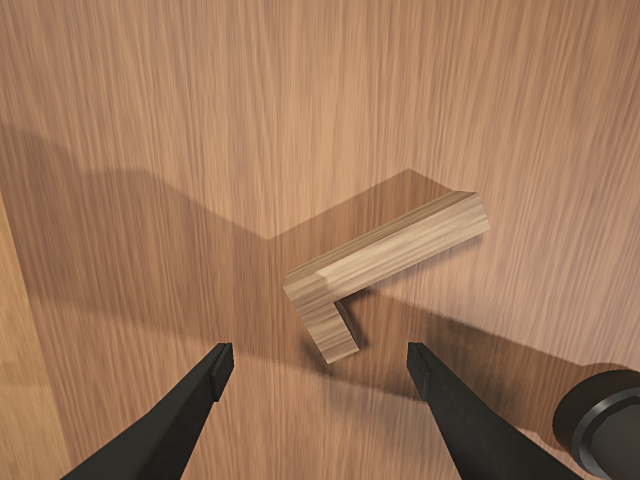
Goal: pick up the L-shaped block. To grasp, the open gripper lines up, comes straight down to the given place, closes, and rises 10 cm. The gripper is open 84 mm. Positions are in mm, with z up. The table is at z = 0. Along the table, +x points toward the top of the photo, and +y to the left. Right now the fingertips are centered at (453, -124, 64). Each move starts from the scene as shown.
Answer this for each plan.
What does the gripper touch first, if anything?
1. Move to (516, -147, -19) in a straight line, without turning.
The L-shaped block
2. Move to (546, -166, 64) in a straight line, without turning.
Nothing
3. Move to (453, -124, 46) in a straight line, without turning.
Nothing
